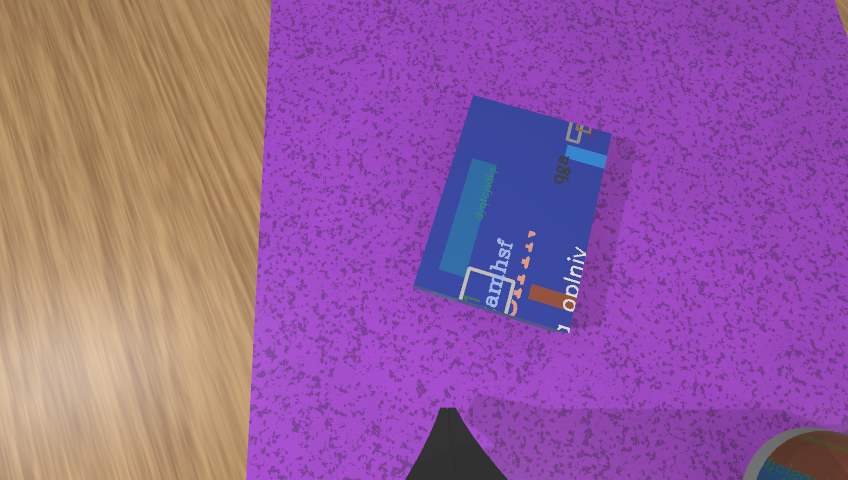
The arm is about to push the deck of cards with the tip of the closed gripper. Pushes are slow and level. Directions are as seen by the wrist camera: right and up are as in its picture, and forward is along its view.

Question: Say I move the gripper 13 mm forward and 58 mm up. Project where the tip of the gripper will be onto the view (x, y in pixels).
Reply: (445, 254)

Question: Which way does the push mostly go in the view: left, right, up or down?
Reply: up

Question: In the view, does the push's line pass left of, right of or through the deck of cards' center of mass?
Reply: Left of it

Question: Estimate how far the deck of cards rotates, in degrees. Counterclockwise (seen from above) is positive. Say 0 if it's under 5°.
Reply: -14
